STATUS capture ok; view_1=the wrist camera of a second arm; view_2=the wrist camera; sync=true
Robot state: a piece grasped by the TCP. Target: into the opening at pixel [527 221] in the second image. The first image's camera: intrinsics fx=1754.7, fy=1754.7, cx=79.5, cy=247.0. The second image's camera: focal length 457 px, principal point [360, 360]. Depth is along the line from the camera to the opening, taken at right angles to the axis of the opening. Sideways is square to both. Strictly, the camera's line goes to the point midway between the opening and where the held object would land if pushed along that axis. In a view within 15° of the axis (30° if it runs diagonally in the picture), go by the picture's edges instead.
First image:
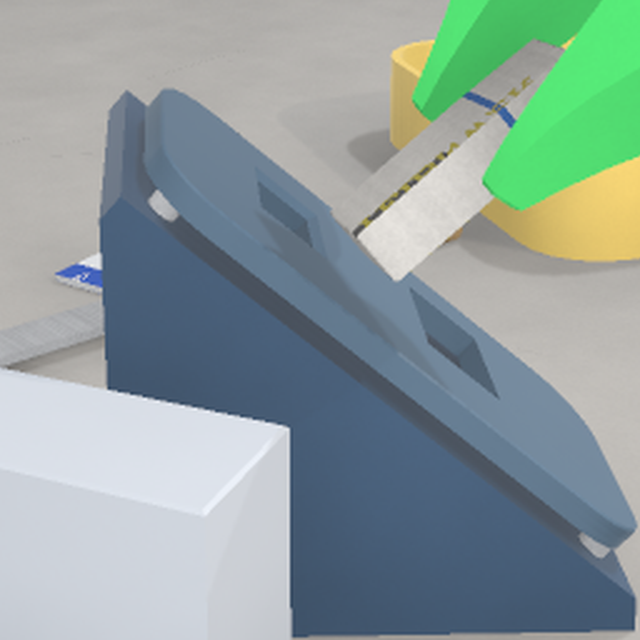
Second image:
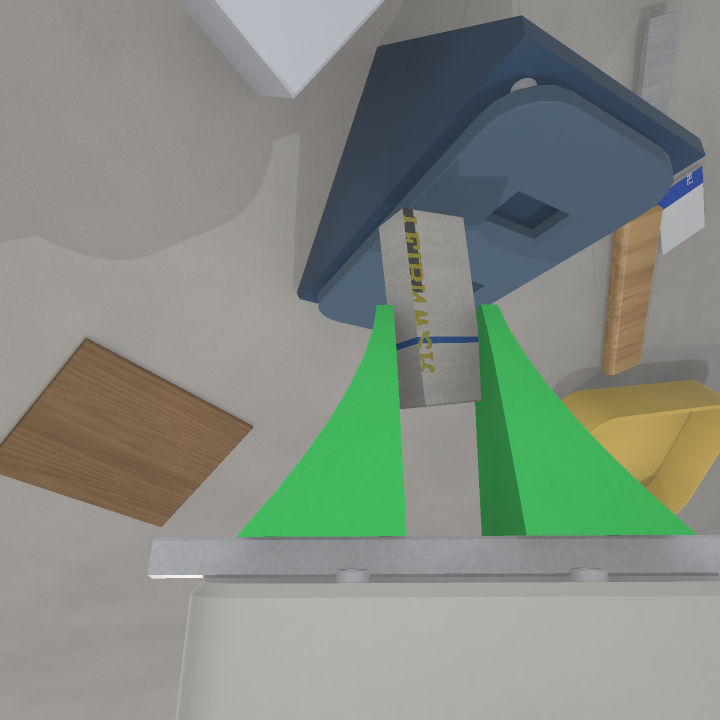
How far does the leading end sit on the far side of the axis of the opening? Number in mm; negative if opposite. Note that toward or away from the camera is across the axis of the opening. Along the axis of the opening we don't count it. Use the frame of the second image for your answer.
-21
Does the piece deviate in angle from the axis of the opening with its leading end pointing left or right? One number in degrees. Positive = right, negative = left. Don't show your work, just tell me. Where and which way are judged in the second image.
-1
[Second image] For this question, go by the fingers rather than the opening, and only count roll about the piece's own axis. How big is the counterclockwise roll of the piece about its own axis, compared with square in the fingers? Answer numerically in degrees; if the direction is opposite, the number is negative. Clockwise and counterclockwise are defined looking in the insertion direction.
-28
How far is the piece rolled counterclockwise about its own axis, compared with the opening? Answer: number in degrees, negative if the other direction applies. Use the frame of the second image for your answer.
+1
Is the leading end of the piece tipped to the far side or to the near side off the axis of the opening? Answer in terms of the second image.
Near side
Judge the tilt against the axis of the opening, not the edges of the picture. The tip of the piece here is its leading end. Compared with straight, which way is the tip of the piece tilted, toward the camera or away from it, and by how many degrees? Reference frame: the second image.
Toward the camera, 15°
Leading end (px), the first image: [361, 247]
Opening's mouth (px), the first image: [290, 211]
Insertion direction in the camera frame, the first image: [-0.63, 0.72, 0.30]
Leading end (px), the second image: [420, 221]
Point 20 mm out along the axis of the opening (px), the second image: [539, 291]
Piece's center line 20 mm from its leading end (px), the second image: [431, 310]
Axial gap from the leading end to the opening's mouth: 10 mm
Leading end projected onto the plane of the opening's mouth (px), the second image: [418, 185]
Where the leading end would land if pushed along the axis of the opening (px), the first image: [318, 293]
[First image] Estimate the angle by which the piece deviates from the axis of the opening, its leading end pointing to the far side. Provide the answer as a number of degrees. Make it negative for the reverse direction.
-14
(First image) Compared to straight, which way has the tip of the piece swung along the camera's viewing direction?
Toward the camera
